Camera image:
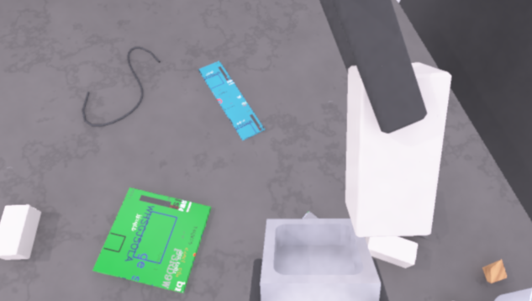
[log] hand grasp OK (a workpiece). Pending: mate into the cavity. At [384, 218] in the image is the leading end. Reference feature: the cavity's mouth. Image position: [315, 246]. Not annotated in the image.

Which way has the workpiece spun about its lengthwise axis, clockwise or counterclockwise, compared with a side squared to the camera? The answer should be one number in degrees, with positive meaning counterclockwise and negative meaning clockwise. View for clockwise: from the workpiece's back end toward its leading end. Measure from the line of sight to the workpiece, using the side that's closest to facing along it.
16.4

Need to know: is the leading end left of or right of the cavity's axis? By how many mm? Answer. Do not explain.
right, 21.5 mm

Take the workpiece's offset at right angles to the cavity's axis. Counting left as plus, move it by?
21.5 mm

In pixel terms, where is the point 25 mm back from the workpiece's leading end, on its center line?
[389, 145]

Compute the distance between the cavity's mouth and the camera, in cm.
12.2 cm

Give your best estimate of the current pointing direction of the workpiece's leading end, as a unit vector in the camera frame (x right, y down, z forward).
[0.05, 0.93, 0.37]

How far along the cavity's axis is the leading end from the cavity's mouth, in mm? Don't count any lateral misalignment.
11.3 mm

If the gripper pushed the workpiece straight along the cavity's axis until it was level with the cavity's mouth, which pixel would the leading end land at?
[381, 246]

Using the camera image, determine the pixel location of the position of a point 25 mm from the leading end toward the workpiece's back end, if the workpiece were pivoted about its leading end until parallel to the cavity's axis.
[392, 145]
